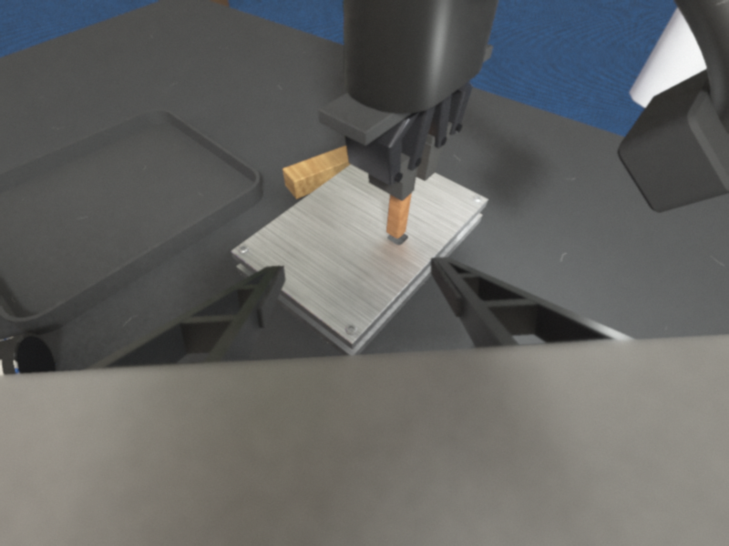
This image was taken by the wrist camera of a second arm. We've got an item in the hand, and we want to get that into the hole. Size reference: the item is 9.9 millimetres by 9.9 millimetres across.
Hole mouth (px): [397, 237]
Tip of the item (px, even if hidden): [395, 231]
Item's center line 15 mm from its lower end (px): [398, 214]
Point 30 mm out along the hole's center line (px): [402, 201]
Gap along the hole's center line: 2.4 mm
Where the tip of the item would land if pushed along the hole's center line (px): [395, 234]
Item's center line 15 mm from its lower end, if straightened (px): [398, 214]
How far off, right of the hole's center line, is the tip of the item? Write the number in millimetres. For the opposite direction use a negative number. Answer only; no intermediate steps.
-1.7
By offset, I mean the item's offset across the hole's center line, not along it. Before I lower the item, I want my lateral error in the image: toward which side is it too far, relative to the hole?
The left.
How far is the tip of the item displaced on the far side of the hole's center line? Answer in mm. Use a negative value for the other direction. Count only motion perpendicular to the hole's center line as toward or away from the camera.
2.5
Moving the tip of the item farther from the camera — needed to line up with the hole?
No
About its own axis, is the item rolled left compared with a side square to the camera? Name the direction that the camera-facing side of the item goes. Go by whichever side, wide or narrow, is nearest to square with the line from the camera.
Yes
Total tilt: 0°
